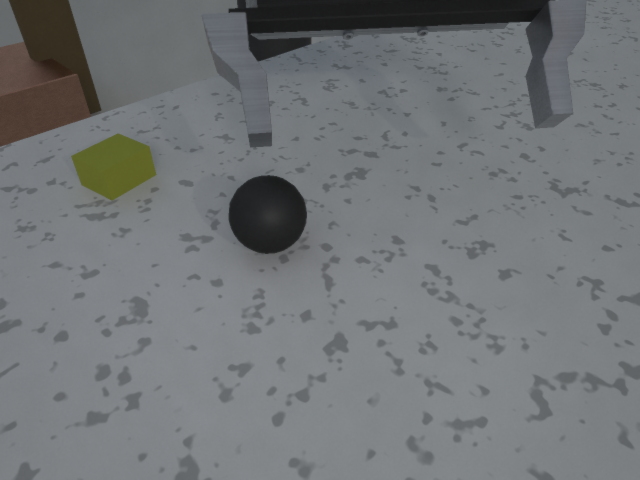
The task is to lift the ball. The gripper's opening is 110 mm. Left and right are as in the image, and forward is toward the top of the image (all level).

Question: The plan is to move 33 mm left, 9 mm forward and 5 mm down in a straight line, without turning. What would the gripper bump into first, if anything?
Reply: Nothing
